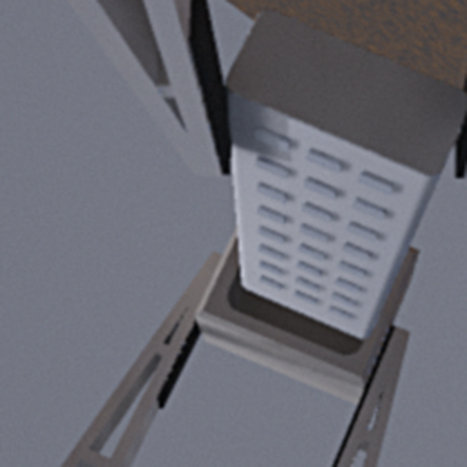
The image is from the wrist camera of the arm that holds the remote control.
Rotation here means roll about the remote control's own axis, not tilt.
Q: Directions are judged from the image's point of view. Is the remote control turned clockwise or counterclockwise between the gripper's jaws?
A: Clockwise
